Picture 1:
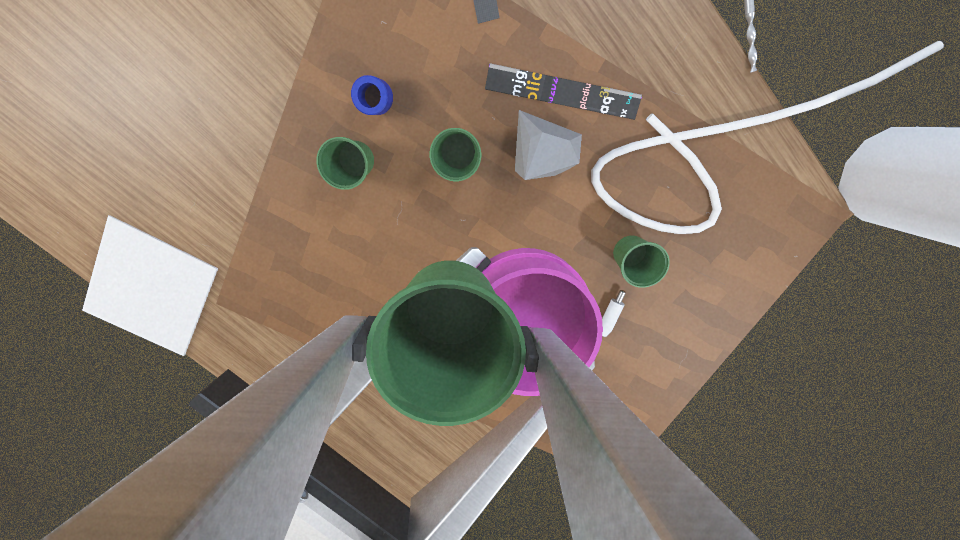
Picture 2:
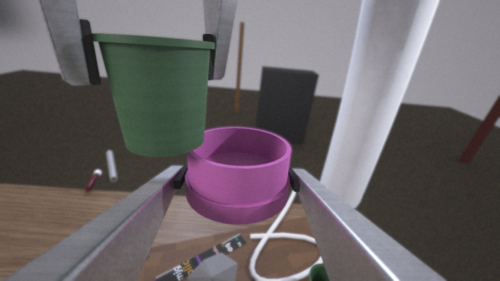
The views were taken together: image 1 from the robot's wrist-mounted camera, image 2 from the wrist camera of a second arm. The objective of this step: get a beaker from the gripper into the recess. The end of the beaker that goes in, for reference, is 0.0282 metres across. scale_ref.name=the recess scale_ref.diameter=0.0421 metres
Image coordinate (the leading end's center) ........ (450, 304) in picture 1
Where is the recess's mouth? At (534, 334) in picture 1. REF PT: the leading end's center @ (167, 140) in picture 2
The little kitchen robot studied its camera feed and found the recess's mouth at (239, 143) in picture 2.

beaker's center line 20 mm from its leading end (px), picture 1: (448, 329)
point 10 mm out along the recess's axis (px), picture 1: (539, 347)
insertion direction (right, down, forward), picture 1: [-0.04, -0.26, 0.97]
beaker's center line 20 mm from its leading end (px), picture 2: (162, 88)
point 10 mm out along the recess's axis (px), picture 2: (240, 121)
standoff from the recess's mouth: 4.2 mm
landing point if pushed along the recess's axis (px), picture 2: (167, 150)
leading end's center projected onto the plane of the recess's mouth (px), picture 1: (450, 299)

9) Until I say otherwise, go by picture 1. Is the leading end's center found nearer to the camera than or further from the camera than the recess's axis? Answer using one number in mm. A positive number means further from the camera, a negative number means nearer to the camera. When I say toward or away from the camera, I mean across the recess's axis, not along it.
-17.7

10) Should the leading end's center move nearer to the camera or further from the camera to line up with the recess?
further

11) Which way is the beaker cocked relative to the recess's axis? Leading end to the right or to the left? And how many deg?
0.0°

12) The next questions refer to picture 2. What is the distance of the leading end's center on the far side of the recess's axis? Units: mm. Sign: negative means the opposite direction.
-6.0
